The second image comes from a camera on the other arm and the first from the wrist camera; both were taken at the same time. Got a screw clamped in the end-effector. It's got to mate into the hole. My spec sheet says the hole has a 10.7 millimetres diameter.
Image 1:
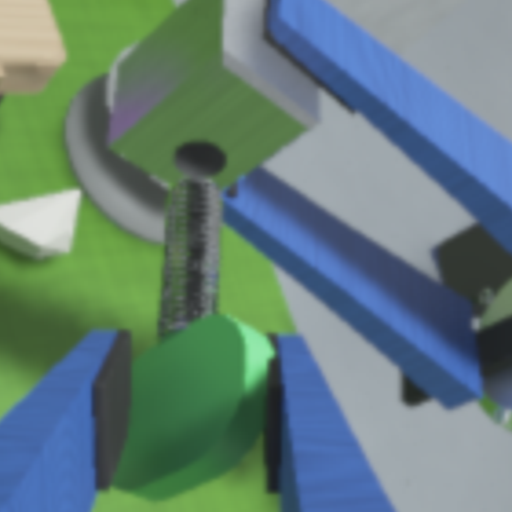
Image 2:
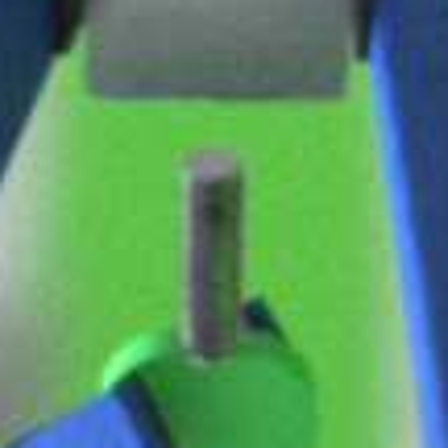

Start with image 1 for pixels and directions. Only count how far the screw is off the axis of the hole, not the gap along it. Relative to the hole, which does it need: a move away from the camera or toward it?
away
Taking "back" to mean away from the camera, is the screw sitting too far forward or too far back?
too far forward
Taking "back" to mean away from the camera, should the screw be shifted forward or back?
back
